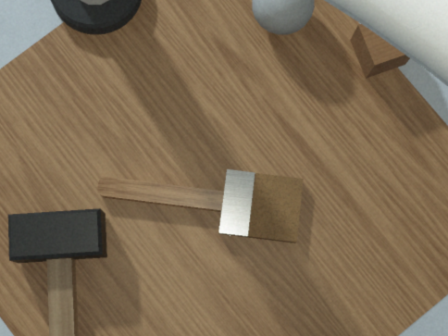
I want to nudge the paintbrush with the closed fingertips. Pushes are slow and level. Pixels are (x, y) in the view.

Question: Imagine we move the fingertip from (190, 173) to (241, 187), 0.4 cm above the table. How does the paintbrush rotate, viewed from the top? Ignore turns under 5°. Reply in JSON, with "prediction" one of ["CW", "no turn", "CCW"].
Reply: {"prediction": "CW"}

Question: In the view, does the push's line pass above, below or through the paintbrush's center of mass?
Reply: Above it

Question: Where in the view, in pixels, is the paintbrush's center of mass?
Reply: (224, 201)

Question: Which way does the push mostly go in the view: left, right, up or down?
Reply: right
